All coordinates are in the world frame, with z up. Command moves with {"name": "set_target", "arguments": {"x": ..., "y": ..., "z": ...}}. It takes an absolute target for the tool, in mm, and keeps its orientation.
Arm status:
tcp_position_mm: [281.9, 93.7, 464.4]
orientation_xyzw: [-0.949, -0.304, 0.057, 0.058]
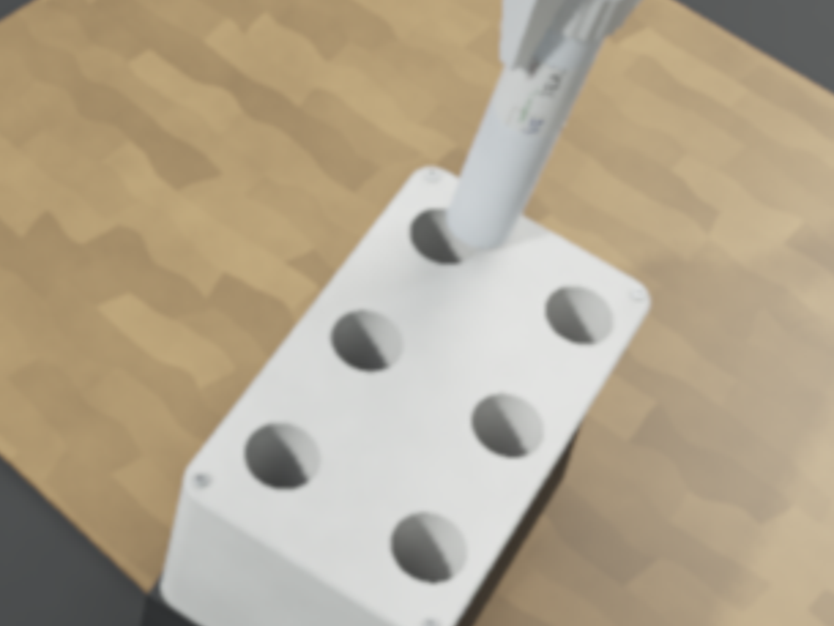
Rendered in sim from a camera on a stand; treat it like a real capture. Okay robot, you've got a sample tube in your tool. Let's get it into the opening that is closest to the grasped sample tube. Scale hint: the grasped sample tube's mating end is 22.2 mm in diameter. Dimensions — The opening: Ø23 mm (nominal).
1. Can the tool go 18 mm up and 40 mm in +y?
{"name": "set_target", "arguments": {"x": 281.9, "y": 133.7, "z": 482.4}}

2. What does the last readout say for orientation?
[-0.949, -0.304, 0.057, 0.058]
